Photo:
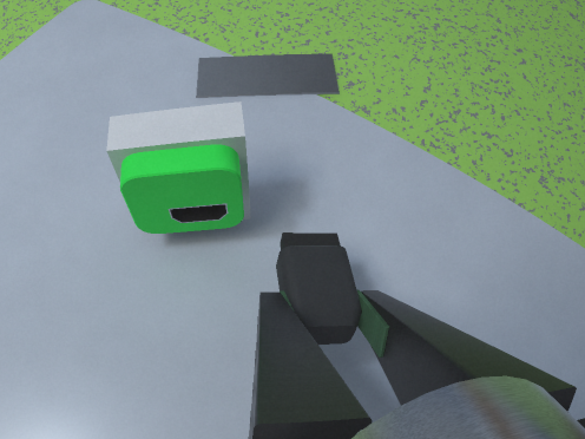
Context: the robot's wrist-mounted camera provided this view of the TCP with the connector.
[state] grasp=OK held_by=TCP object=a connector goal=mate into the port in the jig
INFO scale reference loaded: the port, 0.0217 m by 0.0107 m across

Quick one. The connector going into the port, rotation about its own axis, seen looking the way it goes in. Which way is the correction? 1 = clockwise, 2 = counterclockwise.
2
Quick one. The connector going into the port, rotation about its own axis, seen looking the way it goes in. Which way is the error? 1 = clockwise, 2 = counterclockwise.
1
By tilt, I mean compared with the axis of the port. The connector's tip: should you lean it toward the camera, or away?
toward
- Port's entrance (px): (199, 213)
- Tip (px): (307, 241)
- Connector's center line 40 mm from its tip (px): (325, 332)
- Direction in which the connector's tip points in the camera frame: [0.03, -0.69, 0.73]
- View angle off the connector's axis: 49°
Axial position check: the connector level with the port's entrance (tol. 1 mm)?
No
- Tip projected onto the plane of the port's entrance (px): (301, 203)
